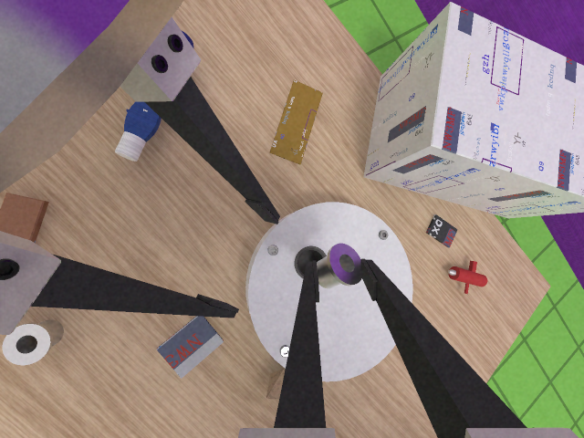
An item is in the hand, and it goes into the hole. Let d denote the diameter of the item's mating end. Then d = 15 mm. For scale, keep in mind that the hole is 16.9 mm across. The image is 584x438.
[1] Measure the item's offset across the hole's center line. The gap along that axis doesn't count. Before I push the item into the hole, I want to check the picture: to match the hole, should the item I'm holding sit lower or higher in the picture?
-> higher

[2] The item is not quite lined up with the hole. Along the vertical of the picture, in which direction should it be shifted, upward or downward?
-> Upward

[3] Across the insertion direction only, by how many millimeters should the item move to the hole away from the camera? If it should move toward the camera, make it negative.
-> +2 mm

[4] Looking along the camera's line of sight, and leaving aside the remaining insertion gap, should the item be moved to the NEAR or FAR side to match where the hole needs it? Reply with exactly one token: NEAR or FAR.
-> FAR

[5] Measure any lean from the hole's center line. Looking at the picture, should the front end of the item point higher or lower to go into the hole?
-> higher

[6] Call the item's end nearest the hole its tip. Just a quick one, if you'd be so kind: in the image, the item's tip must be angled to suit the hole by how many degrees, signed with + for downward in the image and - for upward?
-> -28°

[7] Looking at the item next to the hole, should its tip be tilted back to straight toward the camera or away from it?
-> Its tip should be tilted back away from the camera.

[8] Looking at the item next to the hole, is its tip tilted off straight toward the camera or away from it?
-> Its tip is tilted off toward the camera.
